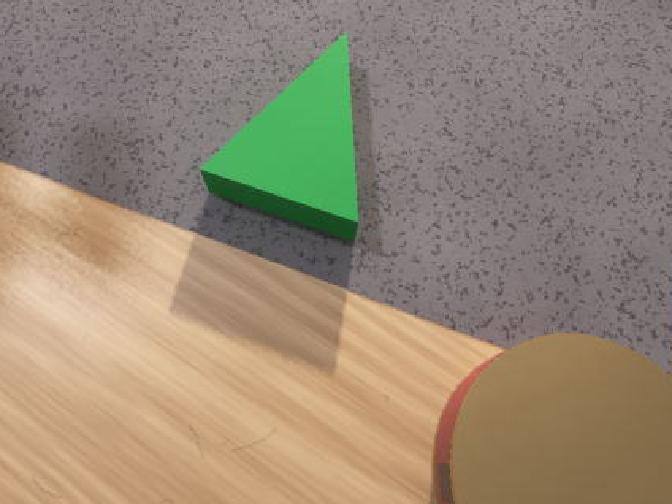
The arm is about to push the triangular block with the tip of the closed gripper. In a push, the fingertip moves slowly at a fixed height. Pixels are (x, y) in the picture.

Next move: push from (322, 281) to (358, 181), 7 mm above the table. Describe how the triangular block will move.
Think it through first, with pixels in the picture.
In the picture, it goes mostly up.
The center of mass is at (303, 147).
The push's line passes right of the center of mass.
Pushing up, right of the center of mass, turns it counterclockwise.
Answer: It slides, and turns counterclockwise by about 30° (seen from above).
